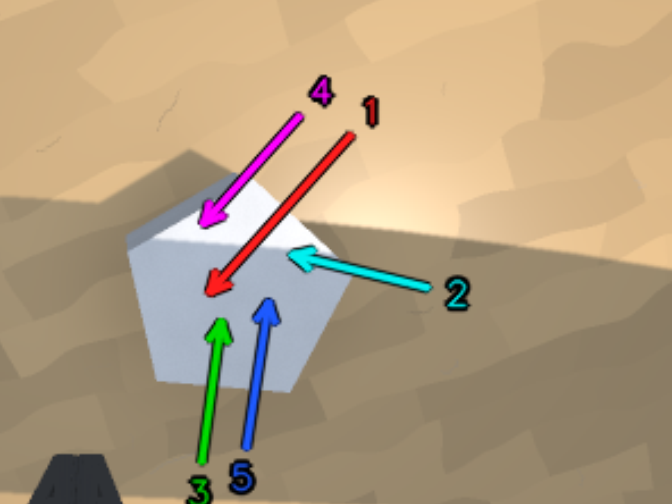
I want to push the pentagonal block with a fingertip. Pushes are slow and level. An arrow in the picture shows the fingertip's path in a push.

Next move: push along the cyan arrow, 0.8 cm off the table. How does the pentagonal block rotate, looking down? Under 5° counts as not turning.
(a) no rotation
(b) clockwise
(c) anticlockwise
c
